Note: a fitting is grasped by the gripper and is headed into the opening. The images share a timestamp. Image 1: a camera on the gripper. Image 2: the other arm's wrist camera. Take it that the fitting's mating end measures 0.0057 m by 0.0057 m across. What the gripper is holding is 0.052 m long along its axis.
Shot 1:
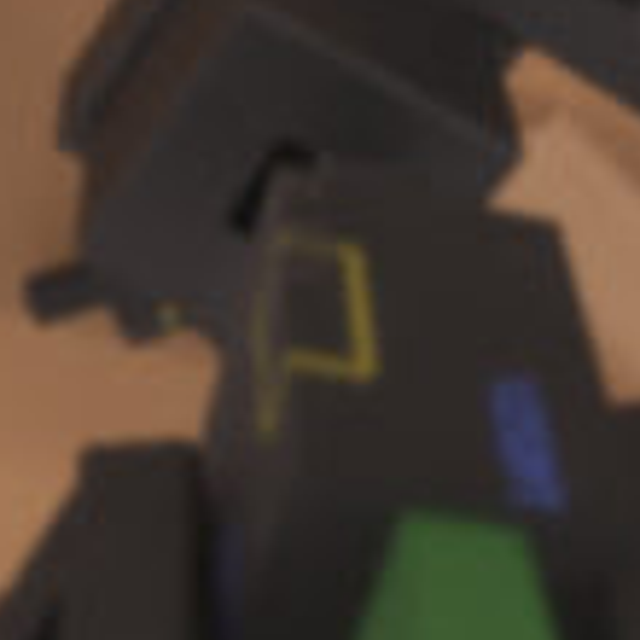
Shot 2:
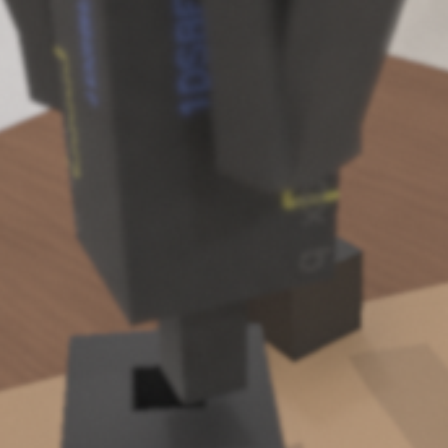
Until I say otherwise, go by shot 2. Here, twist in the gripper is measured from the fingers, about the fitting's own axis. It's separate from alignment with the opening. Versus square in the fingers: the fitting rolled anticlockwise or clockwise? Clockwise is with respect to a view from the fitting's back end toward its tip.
clockwise
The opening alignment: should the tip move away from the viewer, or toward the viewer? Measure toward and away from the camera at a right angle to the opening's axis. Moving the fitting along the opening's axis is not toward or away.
away
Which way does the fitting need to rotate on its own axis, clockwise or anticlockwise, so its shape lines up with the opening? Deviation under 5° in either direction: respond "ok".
clockwise
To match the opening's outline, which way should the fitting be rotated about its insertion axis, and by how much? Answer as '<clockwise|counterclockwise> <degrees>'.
clockwise 18
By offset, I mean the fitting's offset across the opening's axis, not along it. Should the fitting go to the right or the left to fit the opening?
It should go to the left.
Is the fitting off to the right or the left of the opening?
It's off to the right.
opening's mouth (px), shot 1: (298, 207)
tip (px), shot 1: (360, 202)
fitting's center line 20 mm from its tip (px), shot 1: (387, 416)
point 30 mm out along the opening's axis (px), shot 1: (325, 548)
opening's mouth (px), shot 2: (168, 386)
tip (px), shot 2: (203, 378)
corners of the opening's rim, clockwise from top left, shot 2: (131, 366), (202, 362), (207, 407), (132, 411)
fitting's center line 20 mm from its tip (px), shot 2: (195, 166)
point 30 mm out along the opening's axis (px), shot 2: (147, 60)
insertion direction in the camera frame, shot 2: [0.06, 0.76, 0.65]
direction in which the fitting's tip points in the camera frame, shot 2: [0.06, 0.76, 0.65]
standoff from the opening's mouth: 2.2 mm
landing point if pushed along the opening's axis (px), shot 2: (203, 398)
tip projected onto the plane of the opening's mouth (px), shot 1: (357, 183)
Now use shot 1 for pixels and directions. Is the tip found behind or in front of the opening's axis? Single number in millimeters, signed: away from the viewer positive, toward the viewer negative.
-1.2
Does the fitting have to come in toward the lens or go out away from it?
out
